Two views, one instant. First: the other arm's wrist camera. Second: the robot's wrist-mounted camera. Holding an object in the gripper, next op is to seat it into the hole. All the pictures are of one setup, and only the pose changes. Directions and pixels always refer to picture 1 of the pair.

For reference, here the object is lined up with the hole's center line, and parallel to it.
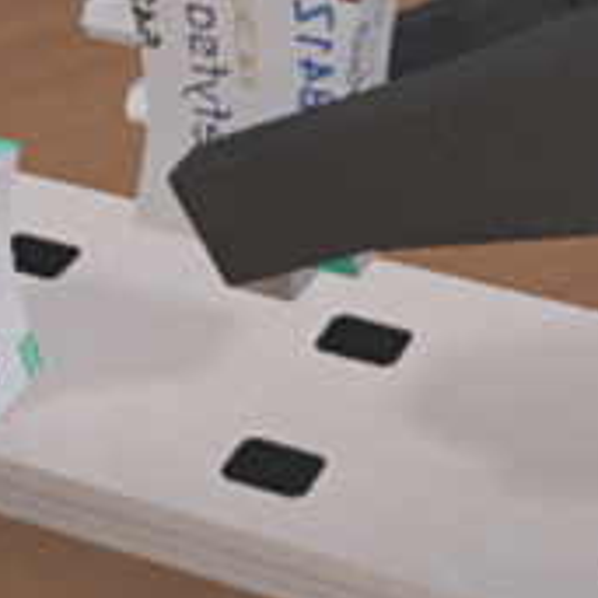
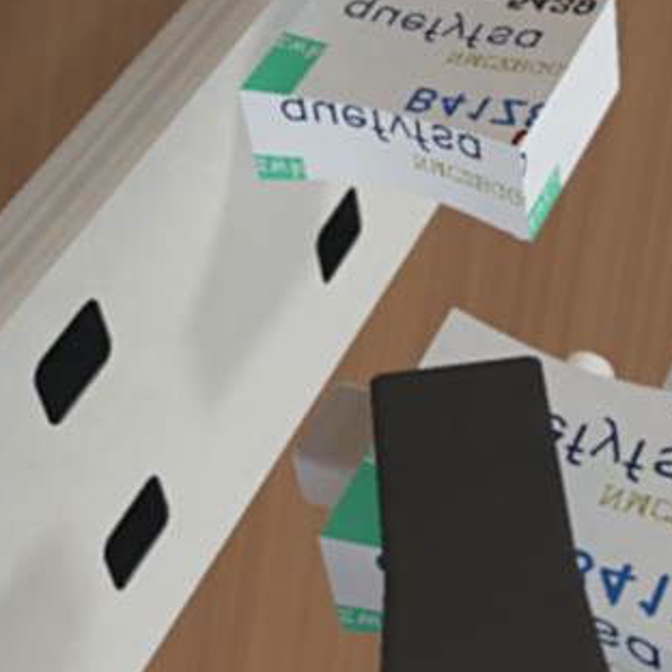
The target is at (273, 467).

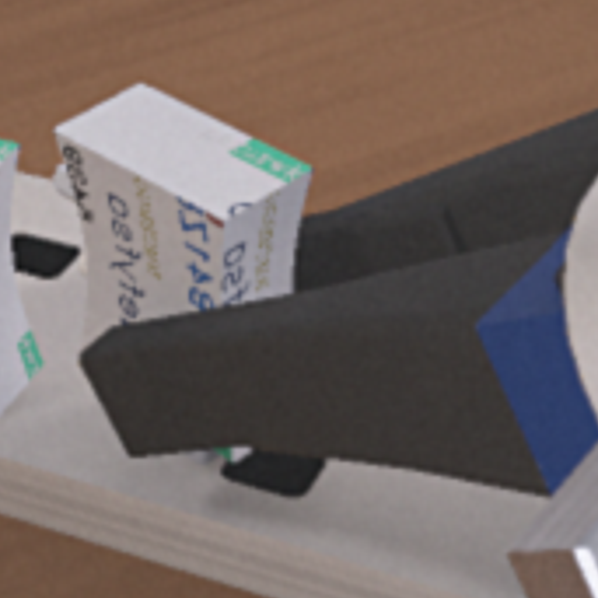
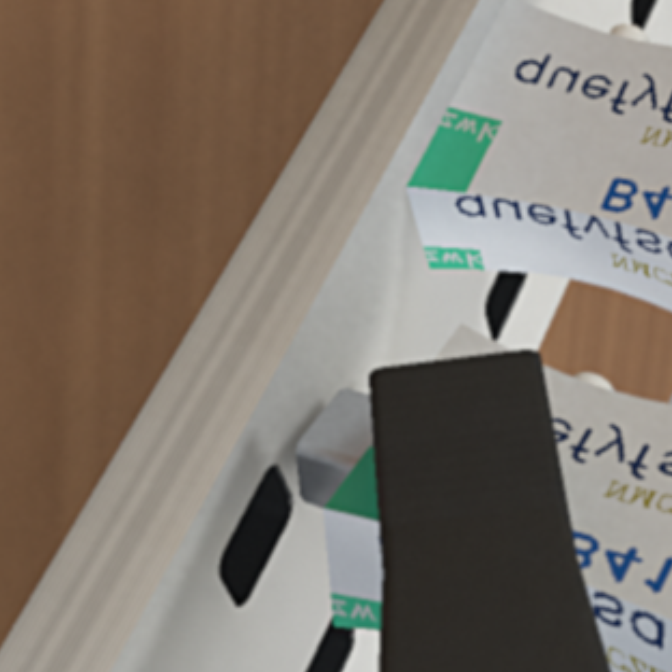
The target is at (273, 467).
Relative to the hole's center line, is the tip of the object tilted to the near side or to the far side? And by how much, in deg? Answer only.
near side, 0.1°
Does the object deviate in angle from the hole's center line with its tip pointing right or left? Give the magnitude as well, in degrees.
0.0°
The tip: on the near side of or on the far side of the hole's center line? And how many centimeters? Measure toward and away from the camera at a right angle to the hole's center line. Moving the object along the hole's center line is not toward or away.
far side, 0.34 cm
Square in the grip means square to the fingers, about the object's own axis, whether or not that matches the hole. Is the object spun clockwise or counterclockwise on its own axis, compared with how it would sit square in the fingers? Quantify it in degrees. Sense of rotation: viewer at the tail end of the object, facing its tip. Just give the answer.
clockwise, 10.6°

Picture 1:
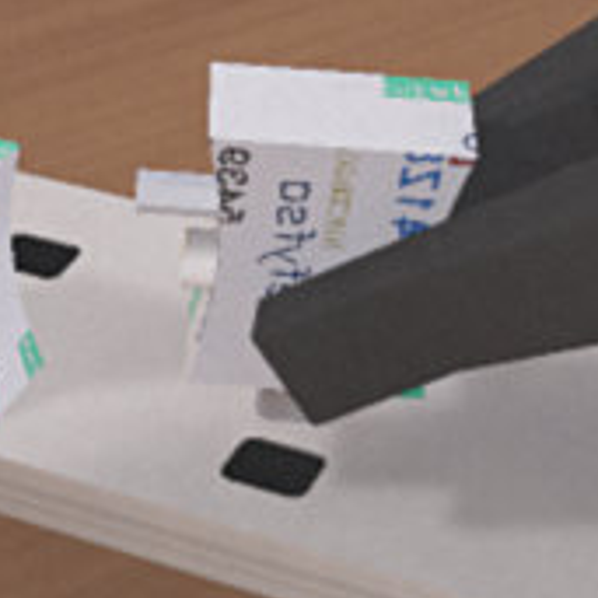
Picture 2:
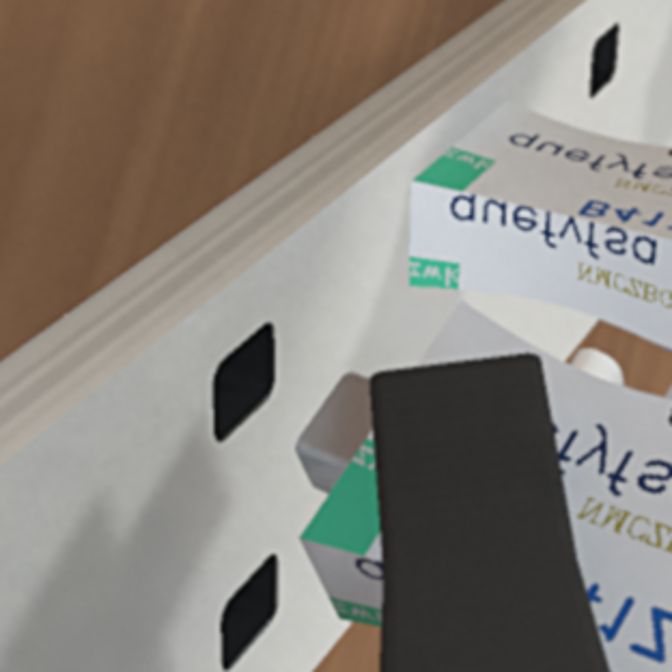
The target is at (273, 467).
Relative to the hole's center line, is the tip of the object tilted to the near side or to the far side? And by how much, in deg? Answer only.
far side, 3.6°
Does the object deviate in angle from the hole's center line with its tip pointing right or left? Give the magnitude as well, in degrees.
left, 6.8°
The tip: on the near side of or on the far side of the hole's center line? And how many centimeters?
near side, 0.15 cm
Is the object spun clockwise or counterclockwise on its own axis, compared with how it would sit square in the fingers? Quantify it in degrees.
counterclockwise, 6.8°

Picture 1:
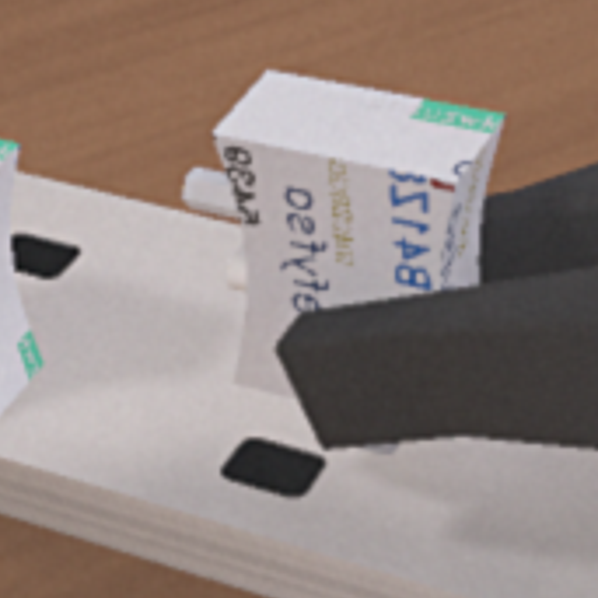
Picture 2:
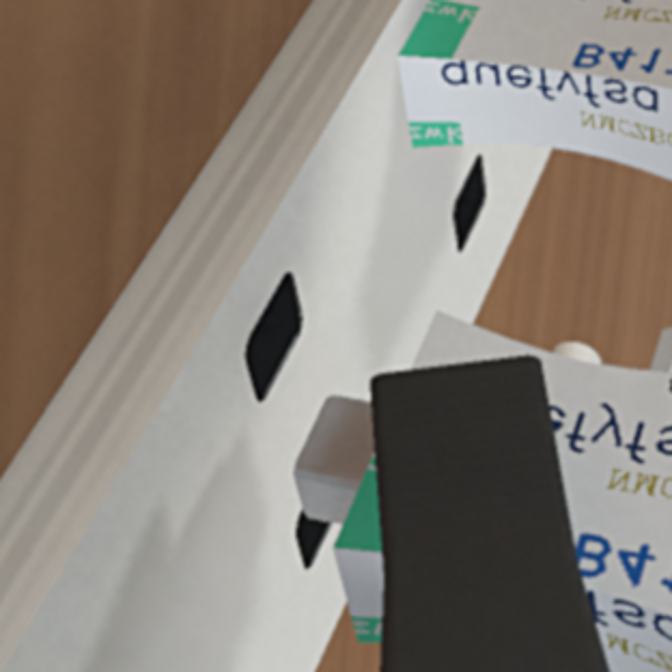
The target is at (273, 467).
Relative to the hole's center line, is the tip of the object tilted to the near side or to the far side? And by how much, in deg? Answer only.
far side, 0.2°
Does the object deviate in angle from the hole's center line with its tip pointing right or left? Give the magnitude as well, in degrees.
right, 2.1°
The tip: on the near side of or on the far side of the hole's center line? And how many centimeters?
near side, 0.40 cm
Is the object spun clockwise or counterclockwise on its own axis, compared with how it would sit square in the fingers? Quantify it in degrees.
0.0°

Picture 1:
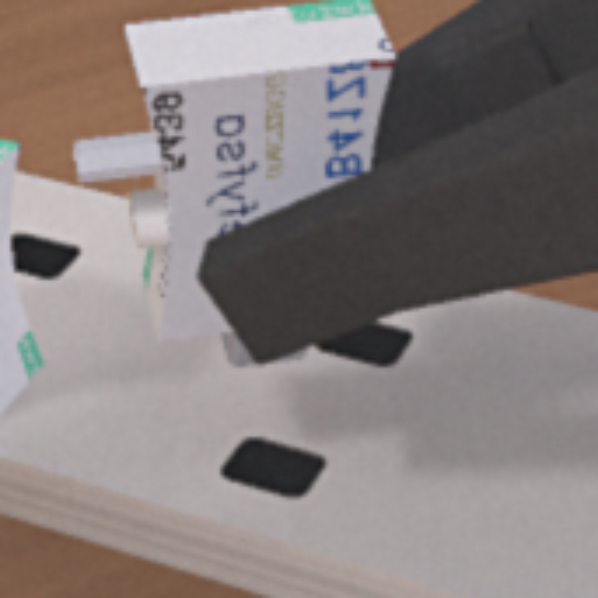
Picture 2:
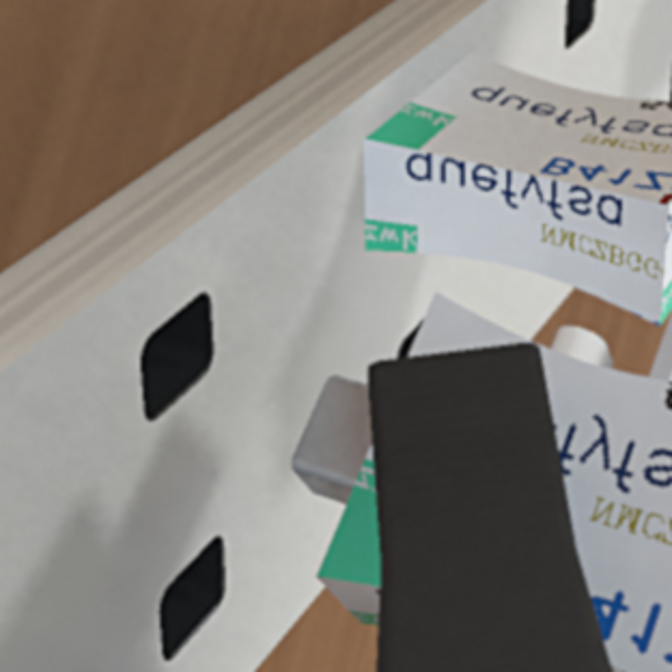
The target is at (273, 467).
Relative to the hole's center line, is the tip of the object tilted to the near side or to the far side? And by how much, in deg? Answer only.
0.0°
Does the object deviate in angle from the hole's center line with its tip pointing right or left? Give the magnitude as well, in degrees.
0.0°
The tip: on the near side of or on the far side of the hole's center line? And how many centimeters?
far side, 0.70 cm
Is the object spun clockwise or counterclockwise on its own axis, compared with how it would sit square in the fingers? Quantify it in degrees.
counterclockwise, 18.6°
